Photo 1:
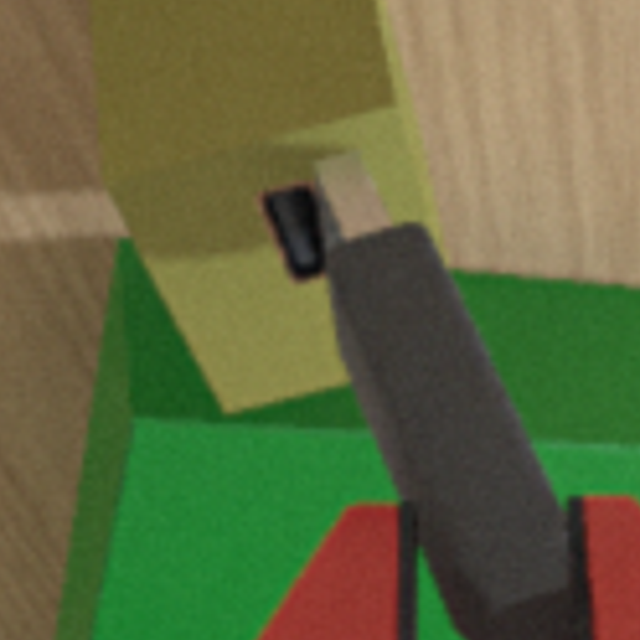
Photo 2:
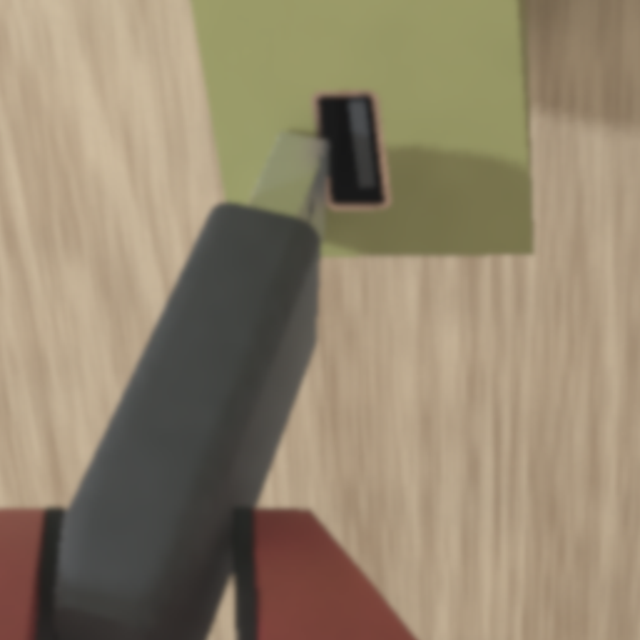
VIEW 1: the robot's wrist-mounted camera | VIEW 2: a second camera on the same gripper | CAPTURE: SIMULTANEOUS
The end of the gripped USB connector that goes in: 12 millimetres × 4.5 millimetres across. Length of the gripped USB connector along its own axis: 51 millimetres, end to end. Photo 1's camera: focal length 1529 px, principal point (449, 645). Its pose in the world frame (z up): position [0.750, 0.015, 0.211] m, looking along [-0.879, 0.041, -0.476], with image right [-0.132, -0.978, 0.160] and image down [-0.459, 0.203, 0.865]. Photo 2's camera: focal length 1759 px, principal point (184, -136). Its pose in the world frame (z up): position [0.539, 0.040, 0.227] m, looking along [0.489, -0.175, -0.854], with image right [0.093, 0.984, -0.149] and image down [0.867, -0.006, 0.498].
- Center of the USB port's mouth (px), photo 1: (302, 234)
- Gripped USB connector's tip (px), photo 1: (341, 202)
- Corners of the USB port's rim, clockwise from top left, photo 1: (258, 195), (310, 181), (343, 270), (294, 283)
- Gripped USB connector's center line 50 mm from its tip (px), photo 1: (530, 626)
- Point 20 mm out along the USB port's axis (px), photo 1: (327, 396)
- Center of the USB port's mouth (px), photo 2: (351, 151)
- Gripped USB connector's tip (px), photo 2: (302, 185)
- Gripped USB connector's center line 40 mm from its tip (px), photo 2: (154, 540)
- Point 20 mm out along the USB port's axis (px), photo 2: (334, 310)
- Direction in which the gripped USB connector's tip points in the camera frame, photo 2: [0.32, -0.49, 0.81]
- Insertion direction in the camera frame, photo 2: [0.15, -0.50, 0.85]
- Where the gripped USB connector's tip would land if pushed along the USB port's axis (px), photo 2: (303, 181)
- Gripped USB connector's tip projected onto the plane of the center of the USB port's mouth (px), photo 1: (340, 197)

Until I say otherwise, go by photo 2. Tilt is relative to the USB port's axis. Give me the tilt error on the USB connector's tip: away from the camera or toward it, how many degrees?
Toward the camera, 2°

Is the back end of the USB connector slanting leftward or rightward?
It slants leftward.

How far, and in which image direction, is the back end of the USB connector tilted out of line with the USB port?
10° to the left

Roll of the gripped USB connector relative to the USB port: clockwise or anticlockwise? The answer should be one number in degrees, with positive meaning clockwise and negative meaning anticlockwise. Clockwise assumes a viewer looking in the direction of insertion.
8

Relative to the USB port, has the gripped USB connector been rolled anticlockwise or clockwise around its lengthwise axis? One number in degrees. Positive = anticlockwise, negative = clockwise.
-8

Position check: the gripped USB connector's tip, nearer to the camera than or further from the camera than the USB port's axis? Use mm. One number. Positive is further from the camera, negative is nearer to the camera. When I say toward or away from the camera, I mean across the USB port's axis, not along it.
4.2

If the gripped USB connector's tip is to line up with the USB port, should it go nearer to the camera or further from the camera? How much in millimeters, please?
Nearer, 4.2 mm

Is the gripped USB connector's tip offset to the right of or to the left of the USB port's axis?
Left

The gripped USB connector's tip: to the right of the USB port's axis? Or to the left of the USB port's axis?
Left
